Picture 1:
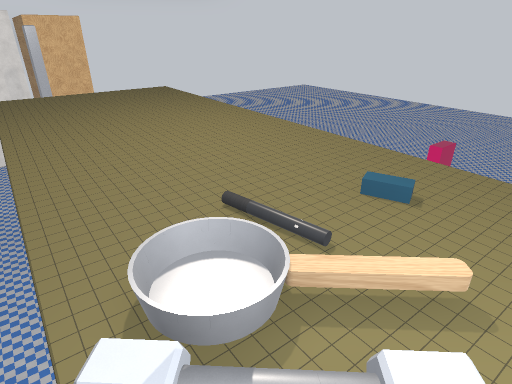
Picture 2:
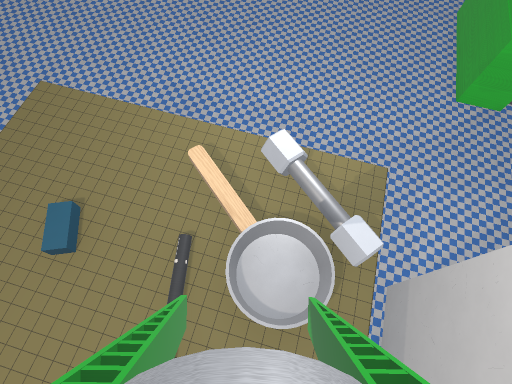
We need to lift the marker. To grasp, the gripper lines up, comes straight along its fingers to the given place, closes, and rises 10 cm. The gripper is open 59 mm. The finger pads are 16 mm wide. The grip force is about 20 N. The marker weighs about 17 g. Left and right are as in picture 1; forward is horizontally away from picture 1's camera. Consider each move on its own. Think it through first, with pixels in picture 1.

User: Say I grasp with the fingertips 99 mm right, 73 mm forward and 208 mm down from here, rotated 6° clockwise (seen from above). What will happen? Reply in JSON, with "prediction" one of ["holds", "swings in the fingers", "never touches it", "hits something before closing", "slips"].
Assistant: Open fingertips: (275, 212) and (307, 195)
Their height above the table: 9 mm
Way in: a finger hits the marker at (266, 206).
Answer: {"prediction": "hits something before closing"}

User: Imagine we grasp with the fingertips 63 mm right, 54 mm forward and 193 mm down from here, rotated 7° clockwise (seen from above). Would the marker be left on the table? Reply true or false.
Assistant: Open fingertips: (241, 208) and (278, 191)
Their height above the table: 24 mm
Way in: clear.
Between the pads: nothing. They close 5 mm short of it.
Answer: true

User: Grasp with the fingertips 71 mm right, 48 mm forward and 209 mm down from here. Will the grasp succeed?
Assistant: Open fingertips: (251, 226) and (283, 205)
Their height above the table: 8 mm
Way in: clear.
The fingers overlap it by 12 mm from their tips.
Width at the pads: 15 mm
Once gripped, the pads press on it head-on.
Weight: about 17 g
Center of mass: (271, 215)
The pads can hold that.
Answer: Yes.
